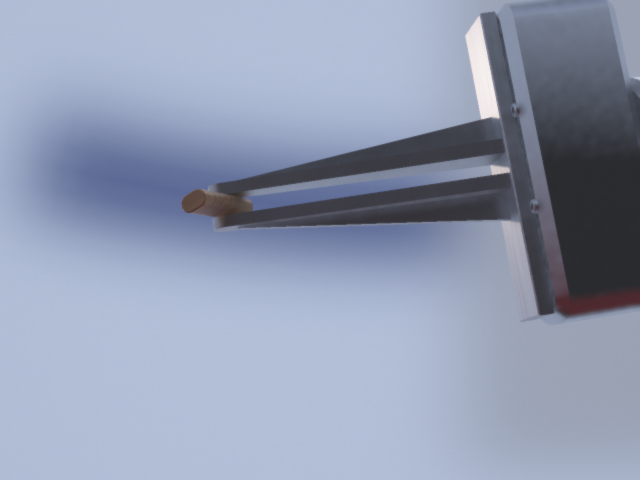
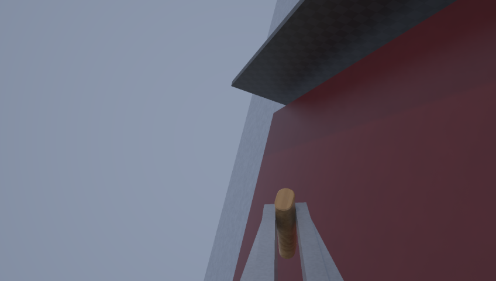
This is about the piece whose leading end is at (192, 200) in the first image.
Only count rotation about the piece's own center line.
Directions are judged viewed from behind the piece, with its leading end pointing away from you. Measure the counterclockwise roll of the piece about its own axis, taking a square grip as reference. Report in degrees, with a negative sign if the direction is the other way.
-16
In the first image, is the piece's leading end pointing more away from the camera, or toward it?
Toward
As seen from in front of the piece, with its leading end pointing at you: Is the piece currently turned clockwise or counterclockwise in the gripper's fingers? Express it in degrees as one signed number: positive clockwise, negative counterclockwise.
-16
